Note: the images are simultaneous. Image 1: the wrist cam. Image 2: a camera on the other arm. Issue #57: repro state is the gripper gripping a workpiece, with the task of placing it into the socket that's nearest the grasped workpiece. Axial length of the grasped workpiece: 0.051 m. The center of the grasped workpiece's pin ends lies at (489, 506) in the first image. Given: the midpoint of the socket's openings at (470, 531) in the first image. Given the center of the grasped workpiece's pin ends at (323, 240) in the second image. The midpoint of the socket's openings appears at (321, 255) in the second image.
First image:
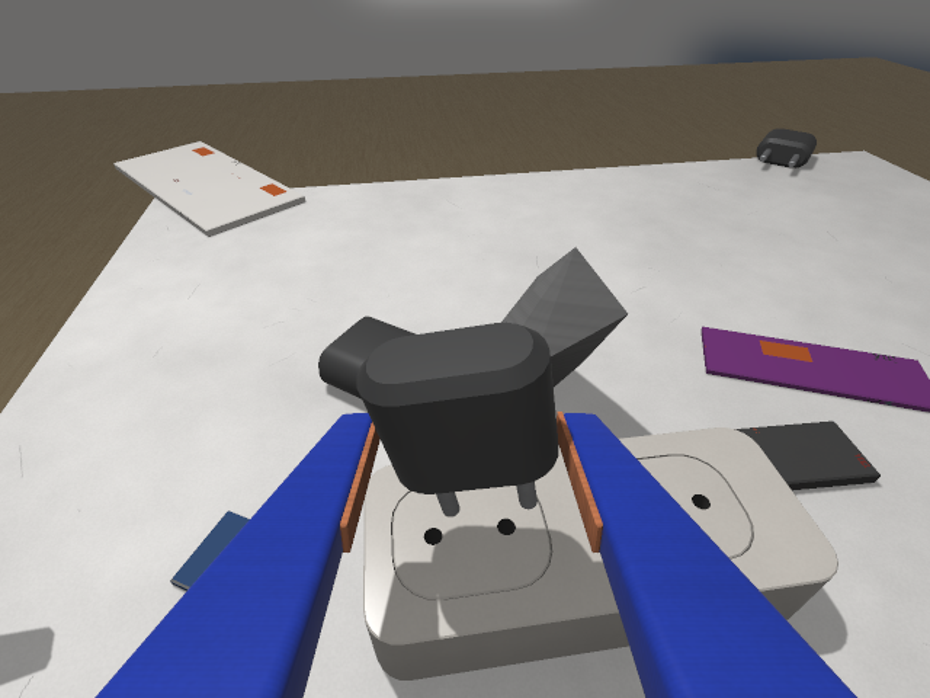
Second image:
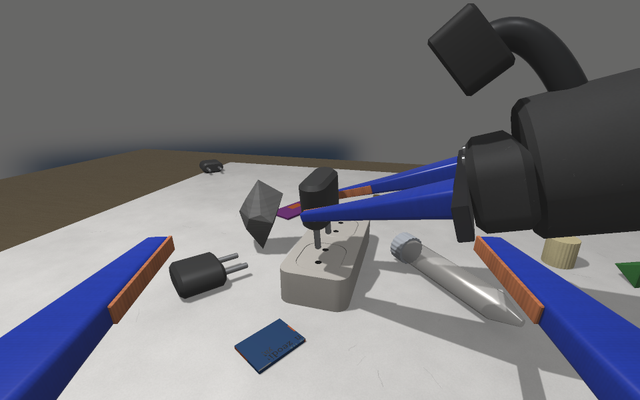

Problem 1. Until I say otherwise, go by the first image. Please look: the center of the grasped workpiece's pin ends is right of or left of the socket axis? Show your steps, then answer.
Tip at (489, 506), socket at (470, 531)
Gap along the axis ≈ 10.1 mm
Pushed straight in, it lands at (488, 528)
Its miss has a component of 18.3 px right
Scale that way ≈ 3.89 px/mm
Offset = 18.3 / 3.89 = 4.7 mm
=> right
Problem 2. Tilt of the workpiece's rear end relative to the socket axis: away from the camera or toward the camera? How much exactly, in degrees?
toward, 1°
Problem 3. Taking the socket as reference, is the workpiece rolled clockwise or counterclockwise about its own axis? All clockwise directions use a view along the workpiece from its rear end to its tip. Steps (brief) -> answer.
Across its tip, its midline runs from (443, 511) to (537, 501)
Matched to the socket, that would run from (443, 516) to (536, 495)
So it's rolled about 8° clockwise
=> clockwise
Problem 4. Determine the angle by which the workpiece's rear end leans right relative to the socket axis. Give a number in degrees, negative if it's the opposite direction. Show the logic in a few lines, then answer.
Tip at (489, 506)
50 mm back along its center line: (448, 355)
If it were straight, that would be at (499, 352)
The difference has a component of 50.0 px left
At about 5.56 px/mm, that's 50.0 / 5.56 = 9.0 mm
Its rear end leans asin(9.0 / 50) = 10° that way, so its tip points right
=> -10
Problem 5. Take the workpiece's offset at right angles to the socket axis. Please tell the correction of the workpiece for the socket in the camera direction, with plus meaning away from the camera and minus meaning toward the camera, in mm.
-1.2 mm
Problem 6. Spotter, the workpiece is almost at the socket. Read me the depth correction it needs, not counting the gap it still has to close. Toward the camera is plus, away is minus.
+1.2 mm
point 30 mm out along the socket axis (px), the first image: (471, 459)
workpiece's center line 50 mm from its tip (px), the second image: (318, 176)
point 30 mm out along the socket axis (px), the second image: (322, 216)
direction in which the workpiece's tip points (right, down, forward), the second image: [0.07, 0.88, 0.47]
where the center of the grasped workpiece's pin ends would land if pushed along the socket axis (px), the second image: (323, 252)
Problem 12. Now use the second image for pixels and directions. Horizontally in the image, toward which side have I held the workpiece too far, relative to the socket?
The right.
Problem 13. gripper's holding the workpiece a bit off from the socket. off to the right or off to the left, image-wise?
to the right
